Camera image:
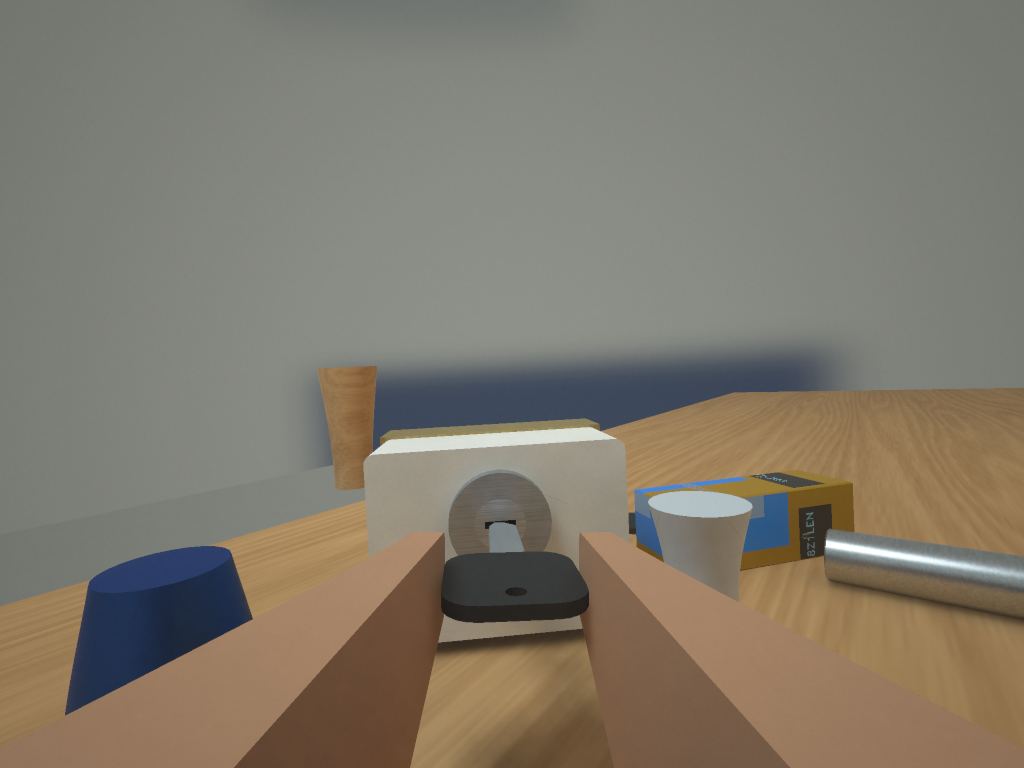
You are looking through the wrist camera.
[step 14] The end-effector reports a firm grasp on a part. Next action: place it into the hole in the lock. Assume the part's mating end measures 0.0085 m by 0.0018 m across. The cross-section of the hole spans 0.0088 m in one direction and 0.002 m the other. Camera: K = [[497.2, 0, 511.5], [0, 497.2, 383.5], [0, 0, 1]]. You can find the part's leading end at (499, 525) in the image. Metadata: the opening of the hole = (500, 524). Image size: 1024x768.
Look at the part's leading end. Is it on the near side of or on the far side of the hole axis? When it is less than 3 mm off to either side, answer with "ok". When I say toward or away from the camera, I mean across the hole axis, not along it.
ok
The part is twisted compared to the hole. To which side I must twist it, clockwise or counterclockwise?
Counterclockwise
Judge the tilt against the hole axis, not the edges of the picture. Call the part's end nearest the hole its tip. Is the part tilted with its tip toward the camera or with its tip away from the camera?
It's tilted 2° with its tip away from the camera.
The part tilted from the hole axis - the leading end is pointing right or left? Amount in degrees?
left, 1 degree
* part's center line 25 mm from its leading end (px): (506, 556)
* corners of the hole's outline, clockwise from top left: (484, 521), (515, 519), (516, 526), (485, 529)
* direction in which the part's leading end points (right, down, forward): [-0.09, 0.01, 1.00]
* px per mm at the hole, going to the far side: 3.5
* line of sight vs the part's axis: 16 degrees
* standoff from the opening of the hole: 2.8 mm
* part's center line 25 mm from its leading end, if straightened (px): (505, 559)
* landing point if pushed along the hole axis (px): (498, 522)
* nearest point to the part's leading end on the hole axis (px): (501, 527)
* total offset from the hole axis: 0.7 mm
